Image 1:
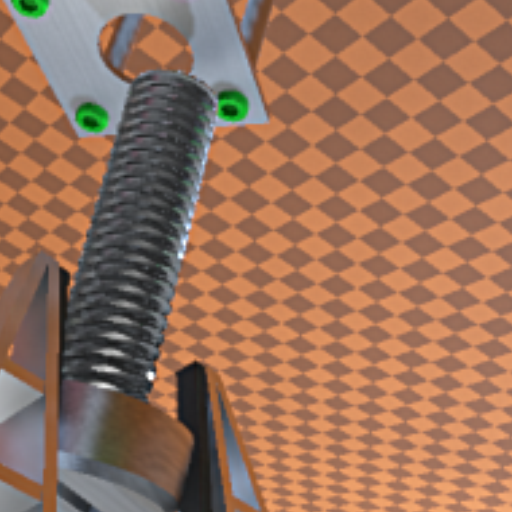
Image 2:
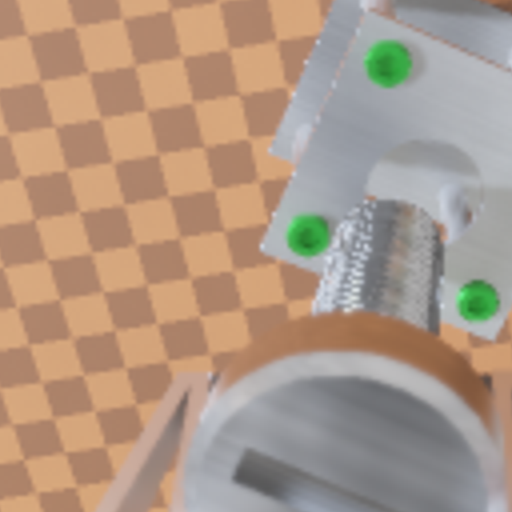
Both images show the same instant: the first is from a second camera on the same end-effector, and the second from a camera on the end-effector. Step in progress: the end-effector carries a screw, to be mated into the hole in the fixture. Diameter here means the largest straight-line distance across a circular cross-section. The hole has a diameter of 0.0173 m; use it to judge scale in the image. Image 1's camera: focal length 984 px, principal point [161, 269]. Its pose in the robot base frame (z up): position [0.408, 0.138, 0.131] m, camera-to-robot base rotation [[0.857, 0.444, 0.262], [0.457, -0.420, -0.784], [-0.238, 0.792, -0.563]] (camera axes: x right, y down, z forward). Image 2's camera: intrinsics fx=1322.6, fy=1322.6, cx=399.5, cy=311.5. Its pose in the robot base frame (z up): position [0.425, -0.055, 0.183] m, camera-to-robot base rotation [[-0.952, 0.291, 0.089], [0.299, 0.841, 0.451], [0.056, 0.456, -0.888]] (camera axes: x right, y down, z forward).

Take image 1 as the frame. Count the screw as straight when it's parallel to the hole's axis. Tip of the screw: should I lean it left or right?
Right.
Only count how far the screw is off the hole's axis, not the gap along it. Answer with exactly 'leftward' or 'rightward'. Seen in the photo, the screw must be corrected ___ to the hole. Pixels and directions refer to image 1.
leftward
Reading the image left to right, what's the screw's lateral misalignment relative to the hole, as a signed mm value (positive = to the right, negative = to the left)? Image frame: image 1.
+7.2 mm
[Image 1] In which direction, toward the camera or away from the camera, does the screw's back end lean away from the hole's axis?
Away
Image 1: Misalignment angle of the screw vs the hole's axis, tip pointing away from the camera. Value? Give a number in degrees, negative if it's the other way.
-7
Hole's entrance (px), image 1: [145, 53]
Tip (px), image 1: [174, 97]
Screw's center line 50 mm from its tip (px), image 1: [103, 365]
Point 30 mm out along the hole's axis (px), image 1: [98, 180]
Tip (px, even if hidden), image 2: [388, 248]
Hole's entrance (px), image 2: [425, 195]
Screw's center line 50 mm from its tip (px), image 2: [359, 410]
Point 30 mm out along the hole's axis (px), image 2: [442, 285]
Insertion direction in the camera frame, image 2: [-0.06, -0.46, 0.89]
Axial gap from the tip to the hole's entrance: 0.0084 m
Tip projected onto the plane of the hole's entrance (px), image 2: [385, 225]
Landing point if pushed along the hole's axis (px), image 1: [185, 63]
